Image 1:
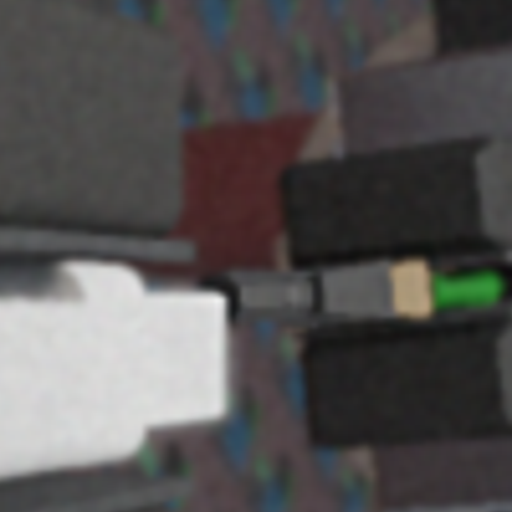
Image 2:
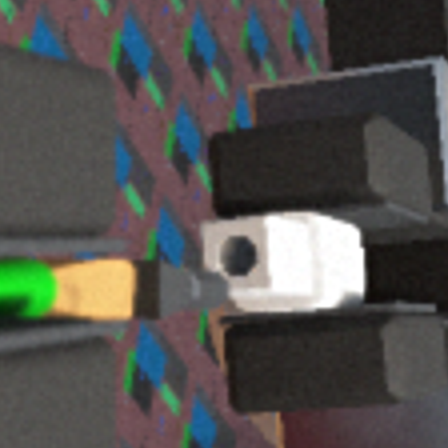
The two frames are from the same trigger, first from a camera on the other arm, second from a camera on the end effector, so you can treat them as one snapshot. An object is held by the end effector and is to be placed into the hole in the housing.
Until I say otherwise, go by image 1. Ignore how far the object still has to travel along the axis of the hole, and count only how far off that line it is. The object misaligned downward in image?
No
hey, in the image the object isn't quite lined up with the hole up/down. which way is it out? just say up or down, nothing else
up
